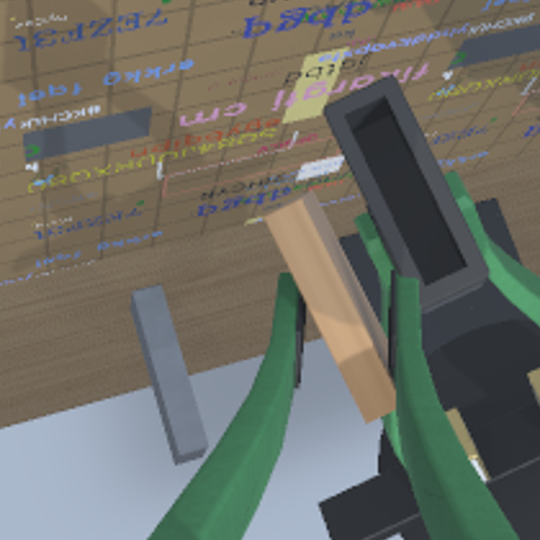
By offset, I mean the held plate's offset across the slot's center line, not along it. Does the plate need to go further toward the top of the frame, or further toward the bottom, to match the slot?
Further toward the top

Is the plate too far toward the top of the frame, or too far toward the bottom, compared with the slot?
Too far toward the bottom

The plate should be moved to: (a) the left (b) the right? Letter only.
b

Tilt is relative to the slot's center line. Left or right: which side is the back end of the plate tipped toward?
Right

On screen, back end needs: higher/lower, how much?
Higher, 8°

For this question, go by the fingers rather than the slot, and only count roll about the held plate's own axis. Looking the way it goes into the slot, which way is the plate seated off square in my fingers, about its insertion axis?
Counterclockwise

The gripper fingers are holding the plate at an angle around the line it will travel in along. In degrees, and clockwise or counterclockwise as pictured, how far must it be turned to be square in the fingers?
29 degrees, clockwise
